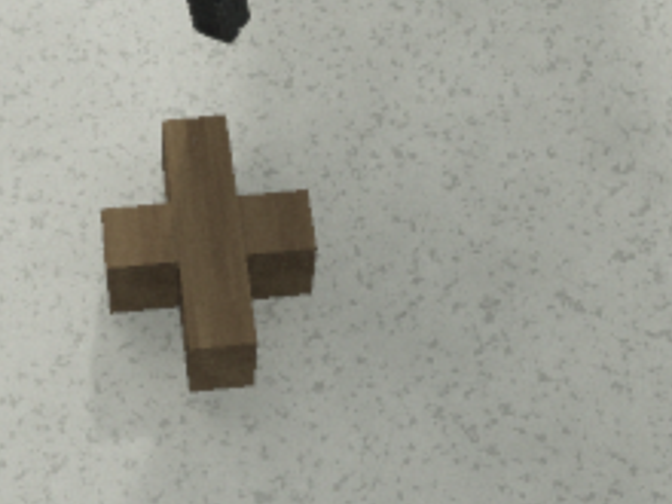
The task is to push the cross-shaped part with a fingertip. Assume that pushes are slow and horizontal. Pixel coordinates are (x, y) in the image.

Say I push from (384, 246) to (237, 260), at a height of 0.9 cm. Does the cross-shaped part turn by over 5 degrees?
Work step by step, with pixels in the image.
In the image, it goes mostly left.
The center of mass is at (207, 252). Projected to the push's height, it's at (207, 263).
The push's line passes through the center of mass.
Pushing left, through the center of mass, slides it with almost no turn.
Answer: No.
